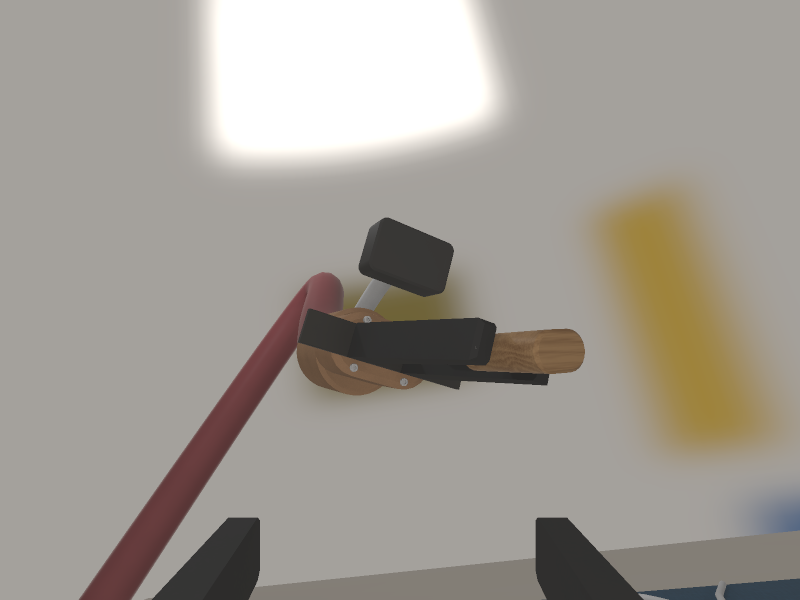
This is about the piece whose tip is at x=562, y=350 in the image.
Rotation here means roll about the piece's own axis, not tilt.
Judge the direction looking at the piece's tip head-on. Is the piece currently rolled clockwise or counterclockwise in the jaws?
Counterclockwise

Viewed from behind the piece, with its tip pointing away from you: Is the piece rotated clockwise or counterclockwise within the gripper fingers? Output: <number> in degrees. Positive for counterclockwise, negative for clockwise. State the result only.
-18.8

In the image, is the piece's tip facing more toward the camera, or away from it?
Toward

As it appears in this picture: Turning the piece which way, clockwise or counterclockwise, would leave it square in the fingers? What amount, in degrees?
Clockwise, 18.8°

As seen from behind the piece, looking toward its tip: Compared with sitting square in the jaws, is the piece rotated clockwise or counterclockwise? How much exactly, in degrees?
Clockwise, 18.8°
